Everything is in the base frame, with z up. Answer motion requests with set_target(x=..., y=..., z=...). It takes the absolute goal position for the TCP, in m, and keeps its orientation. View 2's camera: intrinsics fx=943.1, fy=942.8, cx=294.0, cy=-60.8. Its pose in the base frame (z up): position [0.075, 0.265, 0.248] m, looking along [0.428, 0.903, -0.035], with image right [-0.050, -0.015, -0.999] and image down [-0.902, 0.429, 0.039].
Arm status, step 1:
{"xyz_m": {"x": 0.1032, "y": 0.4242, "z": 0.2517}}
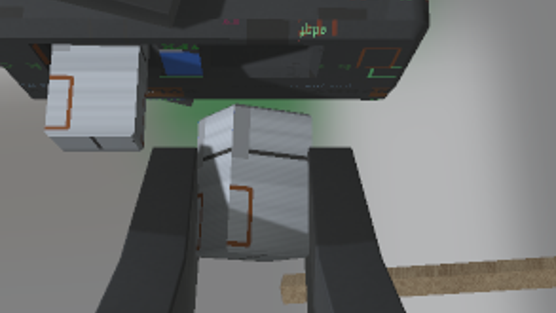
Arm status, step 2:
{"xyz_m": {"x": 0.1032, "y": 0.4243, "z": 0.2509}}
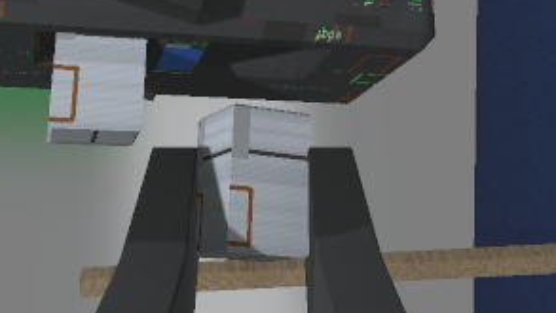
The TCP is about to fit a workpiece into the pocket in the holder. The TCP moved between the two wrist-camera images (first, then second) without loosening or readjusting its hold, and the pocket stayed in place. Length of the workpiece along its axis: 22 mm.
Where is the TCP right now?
{"x": 0.1032, "y": 0.4243, "z": 0.2509}

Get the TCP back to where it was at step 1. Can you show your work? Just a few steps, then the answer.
Now at {"x": 0.1032, "y": 0.4243, "z": 0.2509}
Move by {"x": 0.0000, "y": -0.0001, "z": 0.0008}
x: 0.1032 + 0.0000 = 0.1032
y: 0.4243 - 0.0001 = 0.4242
z: 0.2509 + 0.0008 = 0.2517
=> set_target(x=0.1032, y=0.4242, z=0.2517)
